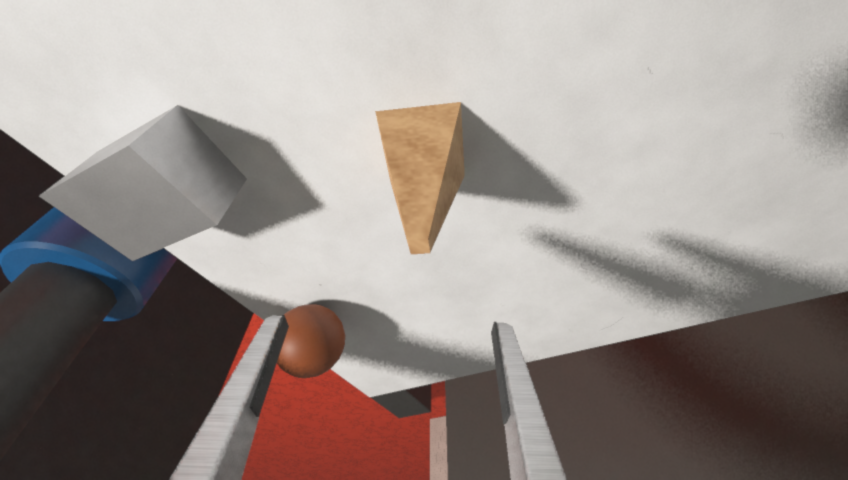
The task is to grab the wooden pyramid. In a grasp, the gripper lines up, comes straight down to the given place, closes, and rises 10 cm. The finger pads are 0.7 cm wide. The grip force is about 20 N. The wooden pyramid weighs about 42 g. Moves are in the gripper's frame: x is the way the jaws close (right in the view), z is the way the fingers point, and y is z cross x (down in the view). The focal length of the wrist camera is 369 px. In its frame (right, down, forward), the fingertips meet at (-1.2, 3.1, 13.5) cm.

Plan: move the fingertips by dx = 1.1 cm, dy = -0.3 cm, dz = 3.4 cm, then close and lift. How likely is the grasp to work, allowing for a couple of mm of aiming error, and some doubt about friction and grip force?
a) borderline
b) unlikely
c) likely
a

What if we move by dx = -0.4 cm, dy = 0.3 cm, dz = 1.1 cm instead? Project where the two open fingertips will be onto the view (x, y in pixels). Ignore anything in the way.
(285, 301) and (476, 307)

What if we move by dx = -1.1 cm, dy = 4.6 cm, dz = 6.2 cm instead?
(316, 275) and (447, 280)

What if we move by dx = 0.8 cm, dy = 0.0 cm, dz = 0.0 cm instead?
(309, 321) and (513, 327)
